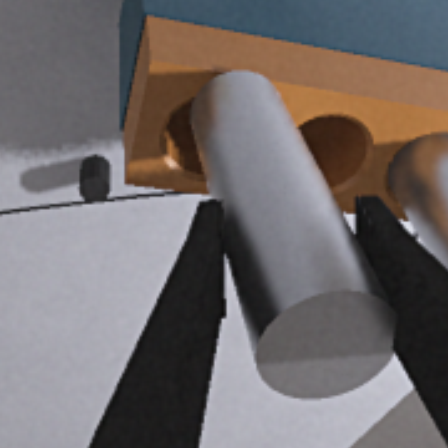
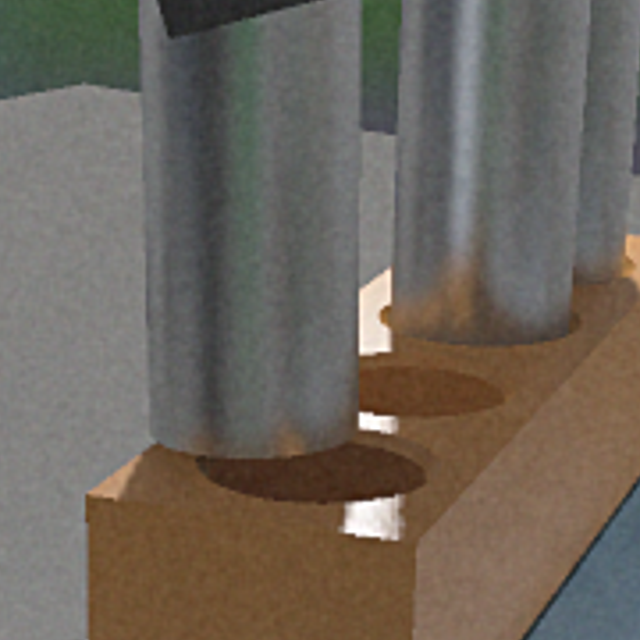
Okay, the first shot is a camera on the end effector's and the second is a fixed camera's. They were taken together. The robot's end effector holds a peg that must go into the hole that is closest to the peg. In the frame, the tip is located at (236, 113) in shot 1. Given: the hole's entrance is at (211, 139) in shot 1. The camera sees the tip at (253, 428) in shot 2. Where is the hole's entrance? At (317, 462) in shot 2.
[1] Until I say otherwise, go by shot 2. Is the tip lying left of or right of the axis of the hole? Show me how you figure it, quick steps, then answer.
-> Tip at (253, 428), hole at (317, 462)
Gap along the axis ≈ 1.8 mm
Pushed straight in, it lands at (253, 440)
Its miss has a component of 65.0 px left
Scale that way ≈ 6.91 px/mm
Offset = 65.0 / 6.91 = 9.4 mm
So: Left

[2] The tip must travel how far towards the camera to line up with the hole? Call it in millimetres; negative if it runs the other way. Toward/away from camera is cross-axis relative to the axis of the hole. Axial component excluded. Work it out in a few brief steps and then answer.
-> Shot 2: tip at (253, 428), hole at (317, 462)
Shot 1: tip at (236, 113), hole at (211, 139)
Let g be the gap along the axis, d the offset away from shot 2's camera, and s the offset to the right in shot 2
s ≈ -9.4 mm
In shot 2 it looks 4.7 mm out along the axis: 0.95 g + 0.33 d = 4.7
In shot 1 it looks 9.9 mm across the axis (right is positive): 1.0 d - 0.07 s = 9.9
Solving: g = 1.7 mm, d = 9.2 mm
So: +9.2

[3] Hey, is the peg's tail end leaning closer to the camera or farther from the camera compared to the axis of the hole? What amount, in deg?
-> 2 deg farther
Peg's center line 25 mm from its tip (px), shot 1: (251, 152)
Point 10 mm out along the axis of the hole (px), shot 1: (214, 155)
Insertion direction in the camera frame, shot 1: [-0.12, -0.54, 0.83]
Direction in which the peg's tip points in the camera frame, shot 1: [-0.16, -0.52, 0.84]
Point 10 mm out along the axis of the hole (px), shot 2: (319, 395)
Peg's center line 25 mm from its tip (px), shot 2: (251, 260)
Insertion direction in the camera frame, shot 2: [0.01, 0.93, 0.37]
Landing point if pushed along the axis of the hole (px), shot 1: (235, 111)
